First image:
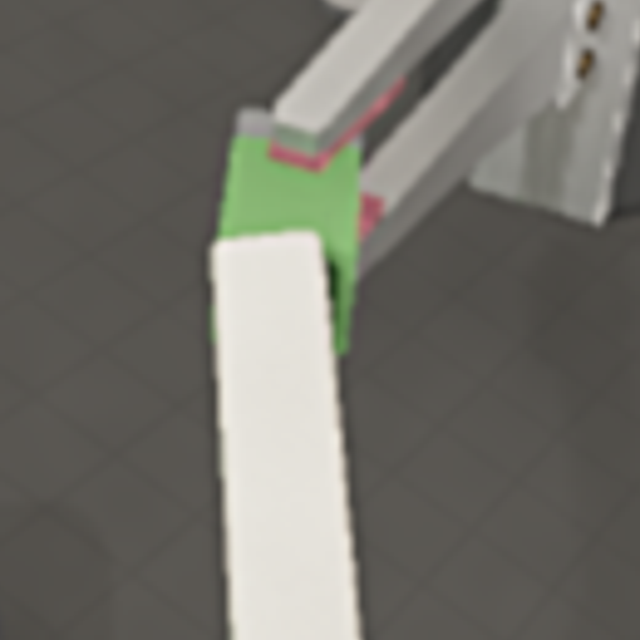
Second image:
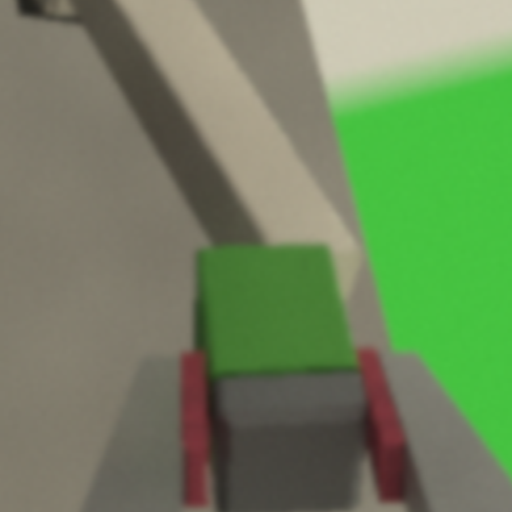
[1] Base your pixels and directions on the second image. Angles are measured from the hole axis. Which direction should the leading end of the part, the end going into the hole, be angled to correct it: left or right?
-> left

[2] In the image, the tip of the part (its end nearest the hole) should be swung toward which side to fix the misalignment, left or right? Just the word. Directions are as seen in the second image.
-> left

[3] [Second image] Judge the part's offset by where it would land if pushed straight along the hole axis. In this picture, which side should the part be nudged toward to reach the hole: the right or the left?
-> It should be nudged toward the left.

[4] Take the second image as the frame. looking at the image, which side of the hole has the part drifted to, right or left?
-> right

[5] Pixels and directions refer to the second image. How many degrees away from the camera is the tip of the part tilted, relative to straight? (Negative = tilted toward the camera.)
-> 12°

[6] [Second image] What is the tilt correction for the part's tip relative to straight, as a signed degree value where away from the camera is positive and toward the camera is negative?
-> -12°

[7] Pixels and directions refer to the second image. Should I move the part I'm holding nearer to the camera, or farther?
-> I should move it nearer.

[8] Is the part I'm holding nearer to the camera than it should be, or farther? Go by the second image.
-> It's farther than it should be.

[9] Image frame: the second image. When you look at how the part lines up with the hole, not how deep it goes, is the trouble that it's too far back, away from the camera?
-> Yes
